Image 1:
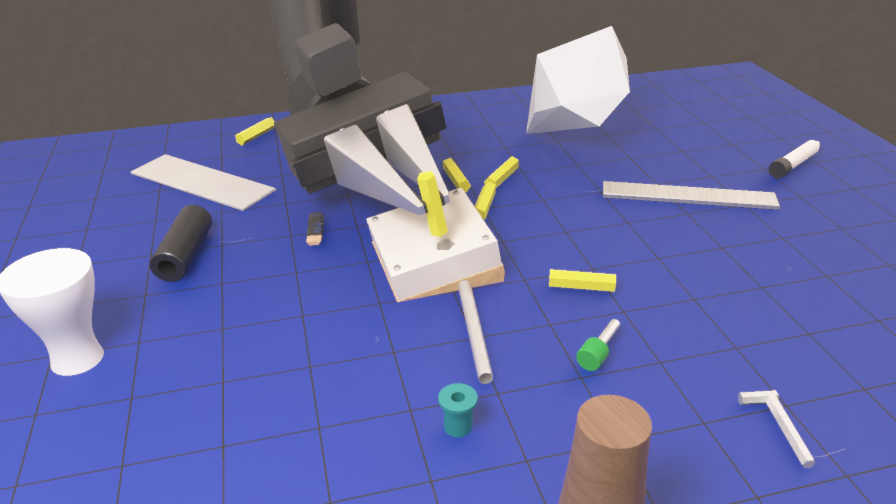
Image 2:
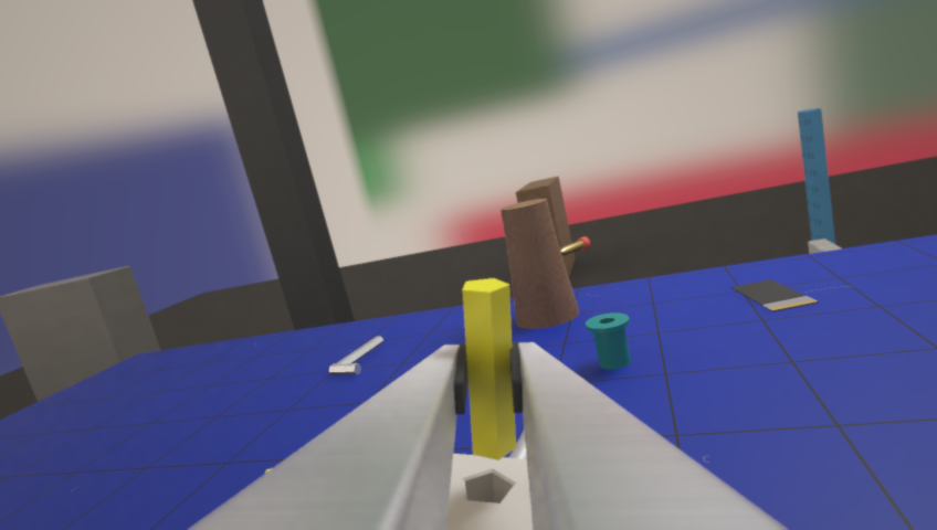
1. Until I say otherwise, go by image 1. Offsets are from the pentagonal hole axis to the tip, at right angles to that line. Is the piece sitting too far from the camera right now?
No

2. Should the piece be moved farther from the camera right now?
Yes

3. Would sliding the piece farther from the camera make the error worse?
No

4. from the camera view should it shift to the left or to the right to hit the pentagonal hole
to the right

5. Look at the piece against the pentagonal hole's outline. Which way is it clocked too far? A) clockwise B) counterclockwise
A

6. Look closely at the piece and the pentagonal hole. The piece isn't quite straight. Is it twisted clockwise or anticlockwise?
clockwise

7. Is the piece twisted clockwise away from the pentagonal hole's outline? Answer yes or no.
Yes
